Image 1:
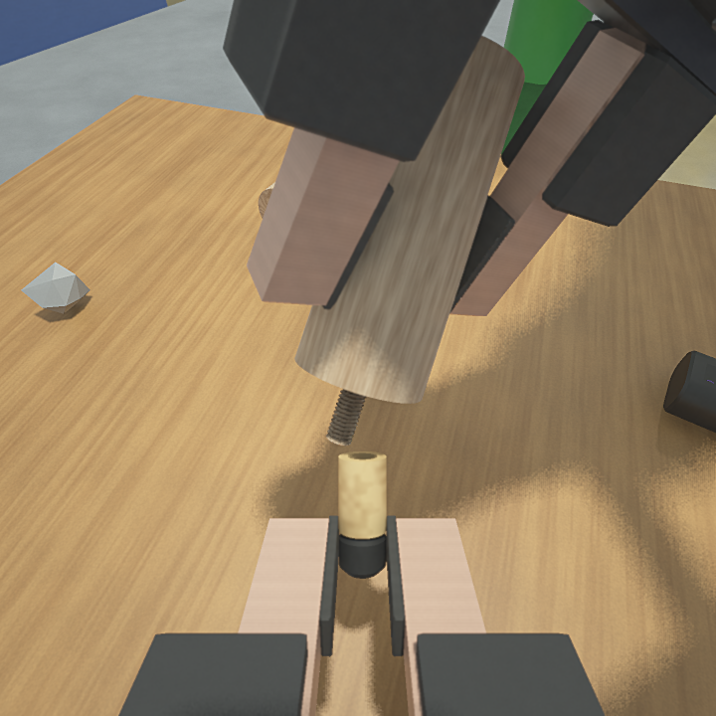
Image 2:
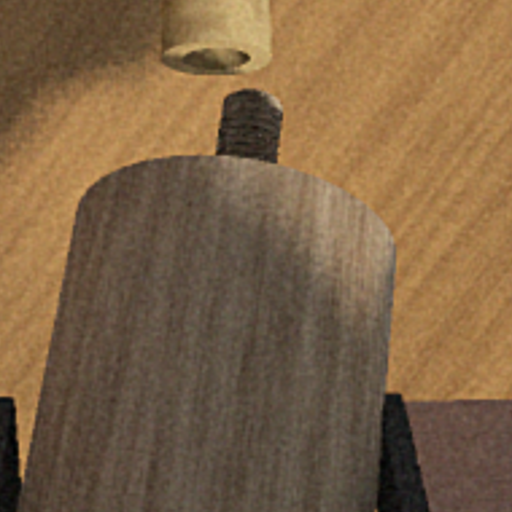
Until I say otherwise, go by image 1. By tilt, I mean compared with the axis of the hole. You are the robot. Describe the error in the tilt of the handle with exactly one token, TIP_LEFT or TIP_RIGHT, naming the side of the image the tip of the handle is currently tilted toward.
TIP_LEFT

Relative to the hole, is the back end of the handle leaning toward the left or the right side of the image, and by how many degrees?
Toward the right side, 17 degrees

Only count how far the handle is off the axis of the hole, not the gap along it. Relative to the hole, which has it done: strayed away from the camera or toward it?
away

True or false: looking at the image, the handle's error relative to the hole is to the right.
False

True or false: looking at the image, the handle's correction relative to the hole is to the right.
True

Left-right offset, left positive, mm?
5.3 mm

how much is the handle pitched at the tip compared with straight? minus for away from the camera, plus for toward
-10°

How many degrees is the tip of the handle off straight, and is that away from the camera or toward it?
10°, away from the camera
